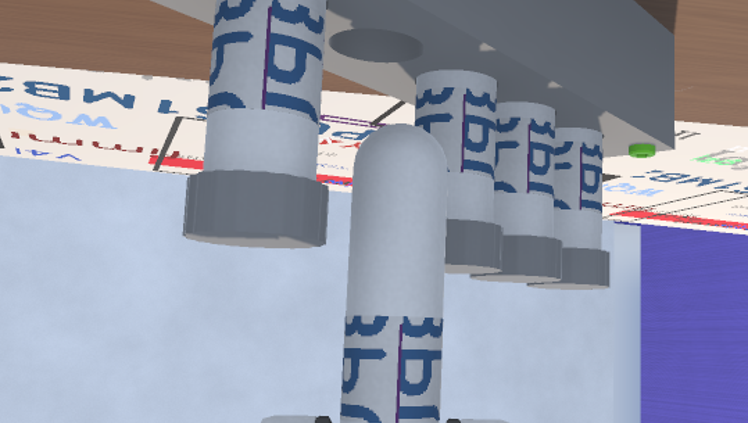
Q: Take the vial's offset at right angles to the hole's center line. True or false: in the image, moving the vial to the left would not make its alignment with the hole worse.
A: True

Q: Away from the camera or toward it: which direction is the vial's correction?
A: Away from the camera.

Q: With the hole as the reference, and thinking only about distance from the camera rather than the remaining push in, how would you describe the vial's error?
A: Closer to the camera than the target
